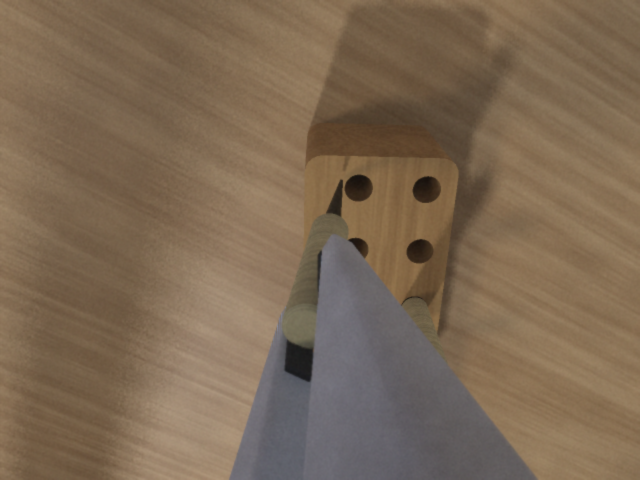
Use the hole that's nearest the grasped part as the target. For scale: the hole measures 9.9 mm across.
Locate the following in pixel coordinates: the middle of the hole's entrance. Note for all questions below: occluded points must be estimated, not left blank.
[358, 188]
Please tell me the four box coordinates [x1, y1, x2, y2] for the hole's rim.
[344, 174, 372, 201]
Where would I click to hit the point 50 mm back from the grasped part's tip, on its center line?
[327, 240]
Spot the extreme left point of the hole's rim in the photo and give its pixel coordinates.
[344, 190]
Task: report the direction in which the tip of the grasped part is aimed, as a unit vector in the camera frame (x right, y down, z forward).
[0.11, -0.40, 0.91]
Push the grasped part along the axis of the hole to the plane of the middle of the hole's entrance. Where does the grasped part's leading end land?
[341, 177]
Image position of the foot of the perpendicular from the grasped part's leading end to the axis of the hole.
[359, 191]
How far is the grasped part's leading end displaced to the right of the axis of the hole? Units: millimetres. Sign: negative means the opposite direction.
-5
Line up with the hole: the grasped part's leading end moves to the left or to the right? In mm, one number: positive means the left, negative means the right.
-5
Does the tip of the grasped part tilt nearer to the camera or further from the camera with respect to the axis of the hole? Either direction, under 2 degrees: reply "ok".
ok
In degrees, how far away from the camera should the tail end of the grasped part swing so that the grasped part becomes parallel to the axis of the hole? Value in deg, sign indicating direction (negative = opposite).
1
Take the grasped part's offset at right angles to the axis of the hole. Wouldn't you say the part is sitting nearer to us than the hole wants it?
Yes
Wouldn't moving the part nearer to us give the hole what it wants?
No
